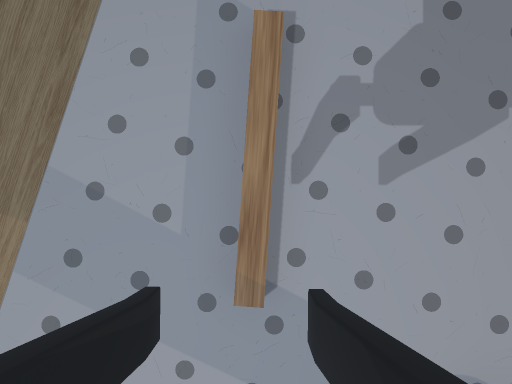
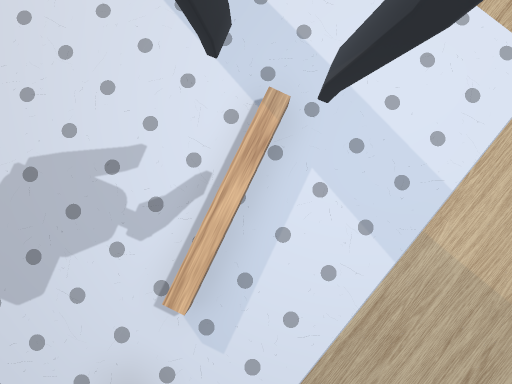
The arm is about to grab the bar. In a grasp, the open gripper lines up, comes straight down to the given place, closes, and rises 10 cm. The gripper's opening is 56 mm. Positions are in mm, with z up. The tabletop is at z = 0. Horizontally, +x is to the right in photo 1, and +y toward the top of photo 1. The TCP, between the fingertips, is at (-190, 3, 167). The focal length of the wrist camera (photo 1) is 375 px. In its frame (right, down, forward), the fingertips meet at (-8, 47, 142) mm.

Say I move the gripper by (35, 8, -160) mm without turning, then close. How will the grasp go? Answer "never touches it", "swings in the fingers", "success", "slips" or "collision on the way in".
collision on the way in

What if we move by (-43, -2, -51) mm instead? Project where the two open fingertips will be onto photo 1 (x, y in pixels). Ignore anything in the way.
(103, 285) and (211, 286)

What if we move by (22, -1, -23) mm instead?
(222, 300) and (350, 302)

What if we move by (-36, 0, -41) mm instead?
(108, 286) and (222, 288)
